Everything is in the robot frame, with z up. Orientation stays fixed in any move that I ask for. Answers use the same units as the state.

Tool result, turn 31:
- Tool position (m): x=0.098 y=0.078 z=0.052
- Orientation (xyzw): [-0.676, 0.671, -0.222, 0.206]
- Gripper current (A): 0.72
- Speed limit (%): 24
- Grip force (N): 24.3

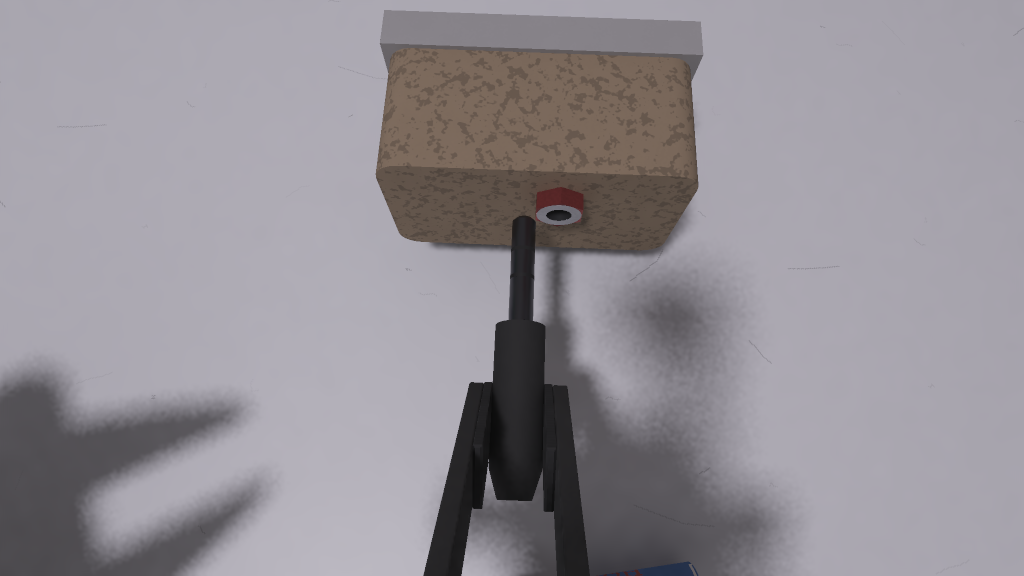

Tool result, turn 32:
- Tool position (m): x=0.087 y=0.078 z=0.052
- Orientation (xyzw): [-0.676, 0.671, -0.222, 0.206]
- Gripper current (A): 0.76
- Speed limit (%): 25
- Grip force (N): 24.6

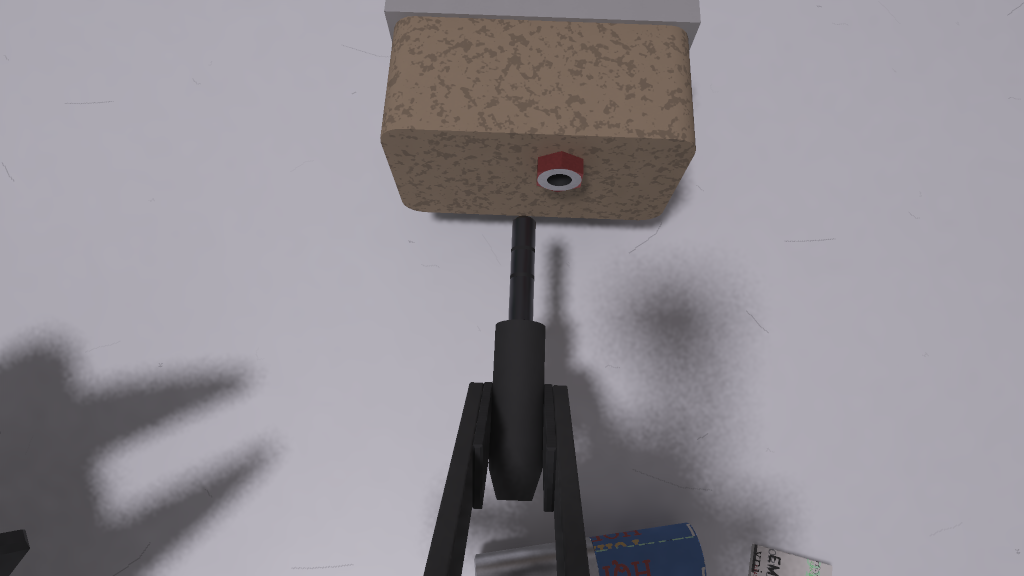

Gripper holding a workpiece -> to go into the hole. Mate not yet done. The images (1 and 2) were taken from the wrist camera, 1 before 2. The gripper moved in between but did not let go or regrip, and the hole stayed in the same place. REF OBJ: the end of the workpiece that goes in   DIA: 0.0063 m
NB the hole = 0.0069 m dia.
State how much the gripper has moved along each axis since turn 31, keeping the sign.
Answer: x=-0.011 y=0.000 z=0.000
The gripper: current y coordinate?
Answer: 0.078
